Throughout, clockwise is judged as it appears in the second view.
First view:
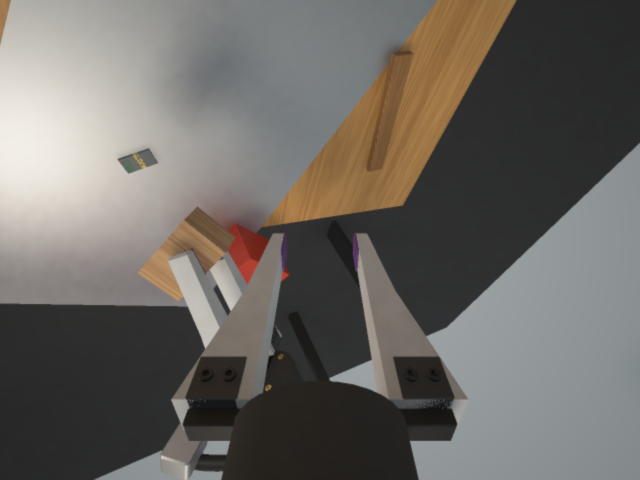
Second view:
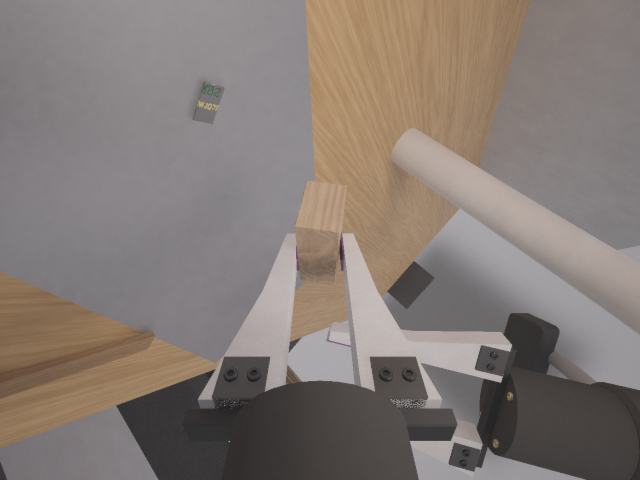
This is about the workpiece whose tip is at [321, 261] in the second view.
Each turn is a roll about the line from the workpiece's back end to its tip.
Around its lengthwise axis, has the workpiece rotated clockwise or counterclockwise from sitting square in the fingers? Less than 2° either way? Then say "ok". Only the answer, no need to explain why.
clockwise

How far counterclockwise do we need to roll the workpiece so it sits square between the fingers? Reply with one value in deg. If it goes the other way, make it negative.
10
